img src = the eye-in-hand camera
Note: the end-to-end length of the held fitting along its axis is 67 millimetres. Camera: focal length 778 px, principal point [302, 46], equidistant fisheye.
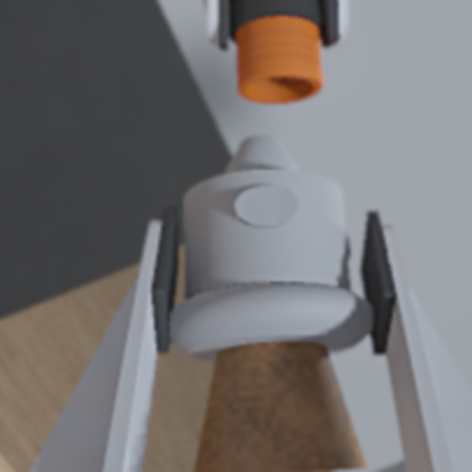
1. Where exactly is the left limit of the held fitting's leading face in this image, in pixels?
[240, 144]
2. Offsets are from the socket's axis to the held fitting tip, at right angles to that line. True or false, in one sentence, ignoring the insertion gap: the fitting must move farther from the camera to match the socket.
True, it must move farther from the camera.
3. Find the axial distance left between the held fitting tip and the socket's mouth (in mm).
15.0
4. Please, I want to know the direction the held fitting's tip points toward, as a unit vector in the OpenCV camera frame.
[-0.07, -0.84, 0.53]
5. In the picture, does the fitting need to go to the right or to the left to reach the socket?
It needs to go to the right.
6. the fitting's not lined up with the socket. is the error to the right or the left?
to the left
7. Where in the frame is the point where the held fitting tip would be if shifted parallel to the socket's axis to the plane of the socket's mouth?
[257, 77]
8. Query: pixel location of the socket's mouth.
[280, 90]
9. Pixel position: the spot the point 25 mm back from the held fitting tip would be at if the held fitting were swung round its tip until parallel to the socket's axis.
[266, 262]
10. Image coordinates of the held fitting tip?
[260, 143]
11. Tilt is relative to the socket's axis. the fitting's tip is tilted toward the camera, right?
no
